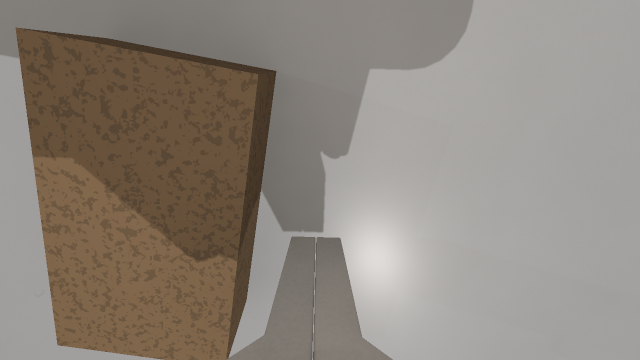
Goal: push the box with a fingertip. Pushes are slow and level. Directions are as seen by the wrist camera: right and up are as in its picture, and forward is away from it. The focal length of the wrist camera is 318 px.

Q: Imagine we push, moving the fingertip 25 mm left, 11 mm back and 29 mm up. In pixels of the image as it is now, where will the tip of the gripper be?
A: (222, 171)

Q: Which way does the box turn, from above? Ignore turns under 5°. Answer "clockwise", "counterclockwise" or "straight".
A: counterclockwise

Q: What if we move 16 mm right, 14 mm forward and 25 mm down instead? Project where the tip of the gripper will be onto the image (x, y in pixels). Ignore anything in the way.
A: (362, 331)

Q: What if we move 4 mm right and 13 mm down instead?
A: (327, 312)
